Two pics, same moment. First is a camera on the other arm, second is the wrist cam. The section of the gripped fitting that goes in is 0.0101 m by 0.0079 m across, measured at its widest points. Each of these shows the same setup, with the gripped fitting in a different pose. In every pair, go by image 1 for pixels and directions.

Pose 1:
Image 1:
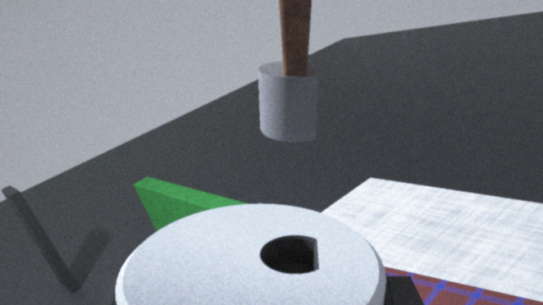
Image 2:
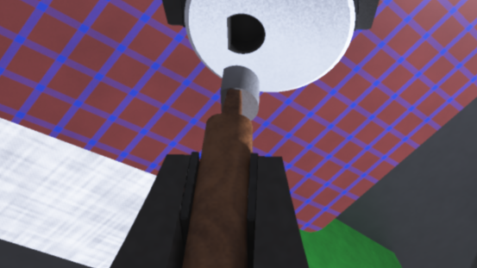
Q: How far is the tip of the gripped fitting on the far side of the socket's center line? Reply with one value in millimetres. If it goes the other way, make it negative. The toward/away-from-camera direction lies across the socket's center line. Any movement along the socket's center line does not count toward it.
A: 0.0
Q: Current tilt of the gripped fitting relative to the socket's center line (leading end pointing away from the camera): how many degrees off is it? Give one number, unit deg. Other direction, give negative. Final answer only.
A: 0.0
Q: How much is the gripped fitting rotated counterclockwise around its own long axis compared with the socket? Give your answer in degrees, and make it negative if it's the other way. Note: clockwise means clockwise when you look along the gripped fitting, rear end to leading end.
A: 0.0
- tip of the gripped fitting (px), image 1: [295, 130]
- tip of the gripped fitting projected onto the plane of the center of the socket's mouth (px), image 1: [295, 253]
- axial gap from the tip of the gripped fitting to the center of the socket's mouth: 21.3 mm

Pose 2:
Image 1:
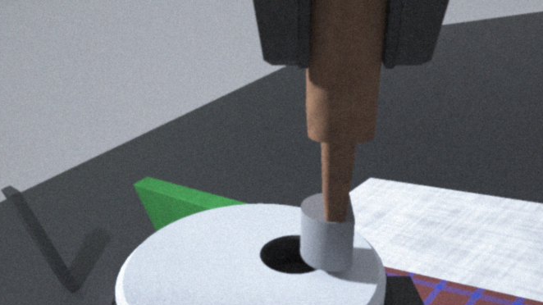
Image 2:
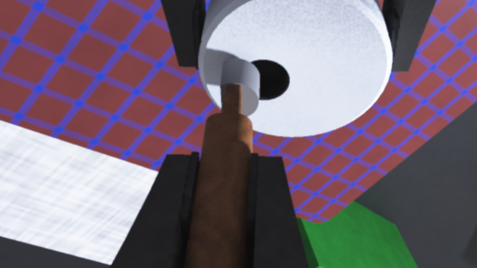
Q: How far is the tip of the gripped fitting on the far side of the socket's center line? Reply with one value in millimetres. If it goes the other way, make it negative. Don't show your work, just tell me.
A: -2.1
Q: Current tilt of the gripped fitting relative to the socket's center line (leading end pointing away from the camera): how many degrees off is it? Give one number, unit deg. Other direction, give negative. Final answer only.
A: 0.0
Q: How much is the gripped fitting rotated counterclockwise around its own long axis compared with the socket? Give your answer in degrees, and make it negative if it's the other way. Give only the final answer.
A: 0.0
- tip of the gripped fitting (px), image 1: [331, 254]
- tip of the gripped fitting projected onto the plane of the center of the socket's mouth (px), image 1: [331, 261]
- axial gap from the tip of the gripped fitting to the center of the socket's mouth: 1.3 mm
